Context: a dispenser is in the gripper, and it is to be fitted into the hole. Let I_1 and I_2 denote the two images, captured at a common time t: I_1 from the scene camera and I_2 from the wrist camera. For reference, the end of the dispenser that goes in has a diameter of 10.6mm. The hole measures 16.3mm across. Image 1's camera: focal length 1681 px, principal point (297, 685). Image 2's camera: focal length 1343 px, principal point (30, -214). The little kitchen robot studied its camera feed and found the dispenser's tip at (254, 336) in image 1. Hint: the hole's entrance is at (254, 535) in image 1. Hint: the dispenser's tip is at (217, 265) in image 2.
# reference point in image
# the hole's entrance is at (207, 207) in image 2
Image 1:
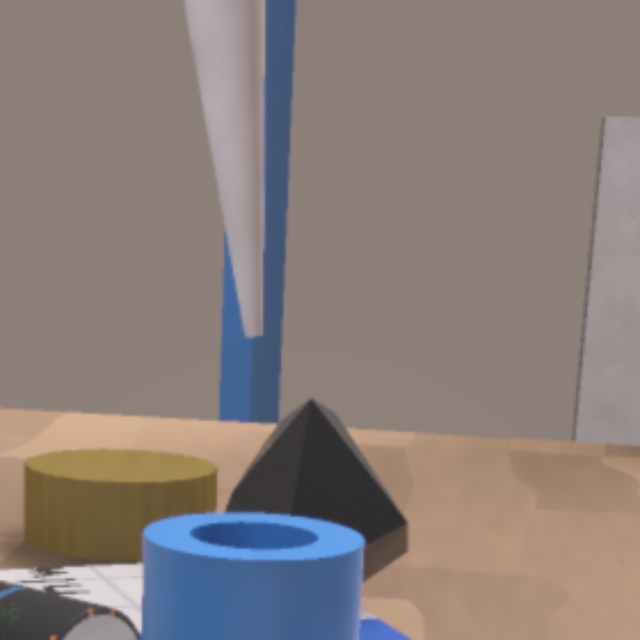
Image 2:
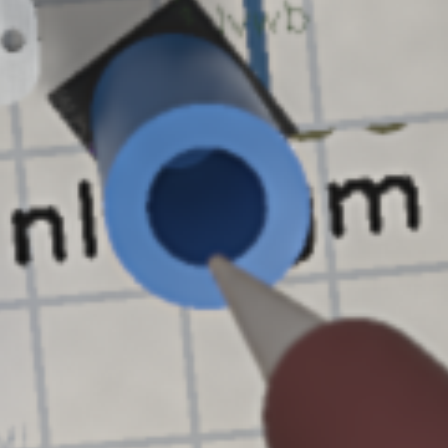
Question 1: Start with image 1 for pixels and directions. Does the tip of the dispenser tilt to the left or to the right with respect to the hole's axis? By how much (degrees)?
7° right

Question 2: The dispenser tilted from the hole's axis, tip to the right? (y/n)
yes

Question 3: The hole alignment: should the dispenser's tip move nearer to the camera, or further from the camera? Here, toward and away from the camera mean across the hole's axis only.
further

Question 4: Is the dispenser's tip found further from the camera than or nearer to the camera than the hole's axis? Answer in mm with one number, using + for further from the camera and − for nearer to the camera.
-2

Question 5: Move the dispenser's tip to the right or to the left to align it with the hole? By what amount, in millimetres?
1 mm right

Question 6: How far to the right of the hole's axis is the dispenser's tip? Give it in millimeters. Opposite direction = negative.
-1

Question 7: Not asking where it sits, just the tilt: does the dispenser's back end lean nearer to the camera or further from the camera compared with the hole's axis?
further

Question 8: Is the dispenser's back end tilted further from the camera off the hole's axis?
yes
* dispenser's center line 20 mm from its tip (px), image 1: (238, 163)
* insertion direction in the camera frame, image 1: [-0.04, 0.95, 0.30]
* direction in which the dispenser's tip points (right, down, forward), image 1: [0.08, 0.97, 0.21]
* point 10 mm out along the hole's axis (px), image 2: (216, 233)
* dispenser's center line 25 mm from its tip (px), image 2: (281, 334)
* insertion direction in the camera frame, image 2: [0.01, -0.02, 1.00]
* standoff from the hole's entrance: 25 mm
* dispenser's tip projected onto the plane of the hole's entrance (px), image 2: (194, 196)
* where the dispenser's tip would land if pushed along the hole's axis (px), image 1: (246, 538)

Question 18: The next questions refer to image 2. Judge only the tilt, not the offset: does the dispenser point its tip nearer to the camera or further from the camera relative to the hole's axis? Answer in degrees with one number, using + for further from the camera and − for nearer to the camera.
3

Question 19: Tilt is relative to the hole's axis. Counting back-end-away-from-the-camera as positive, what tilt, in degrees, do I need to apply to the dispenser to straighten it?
3 degrees
